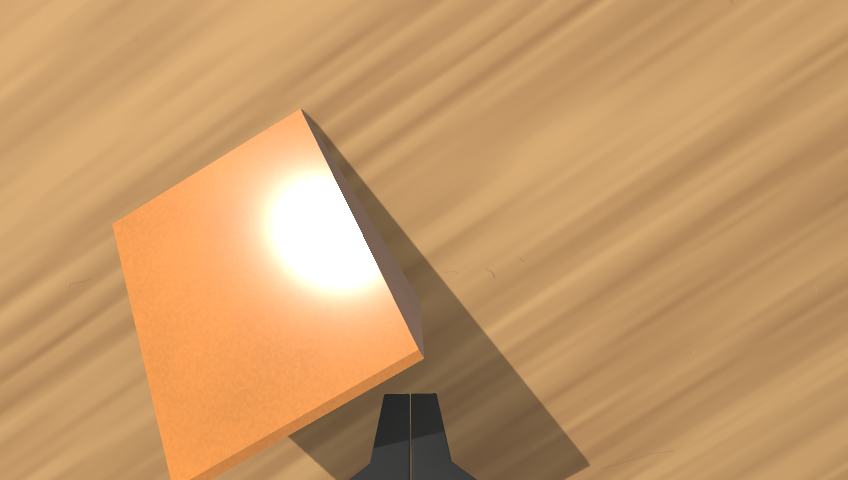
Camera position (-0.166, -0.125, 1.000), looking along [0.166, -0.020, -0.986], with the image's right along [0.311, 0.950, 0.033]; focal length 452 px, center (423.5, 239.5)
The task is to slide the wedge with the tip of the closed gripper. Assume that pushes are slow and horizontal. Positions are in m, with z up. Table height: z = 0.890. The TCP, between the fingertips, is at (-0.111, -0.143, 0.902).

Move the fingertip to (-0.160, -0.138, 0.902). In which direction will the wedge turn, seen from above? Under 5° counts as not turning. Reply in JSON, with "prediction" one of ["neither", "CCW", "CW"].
{"prediction": "CCW"}
